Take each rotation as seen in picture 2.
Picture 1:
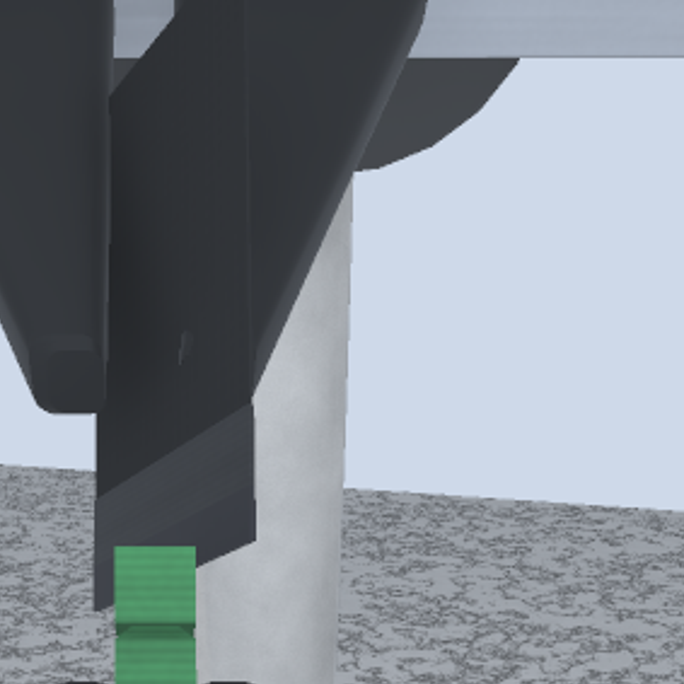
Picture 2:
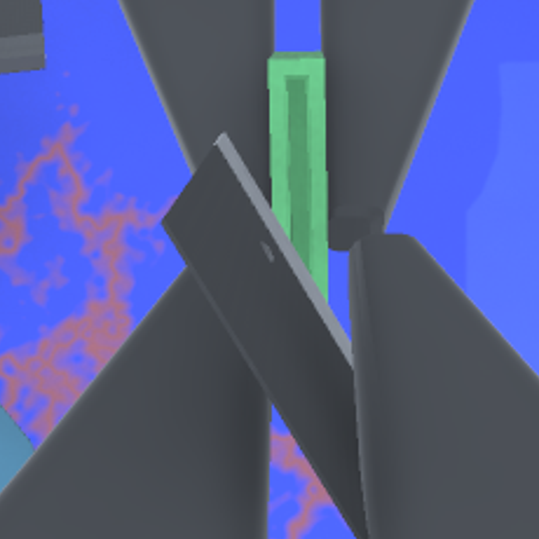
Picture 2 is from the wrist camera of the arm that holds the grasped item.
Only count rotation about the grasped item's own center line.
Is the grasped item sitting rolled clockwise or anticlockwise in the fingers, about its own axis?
Anticlockwise
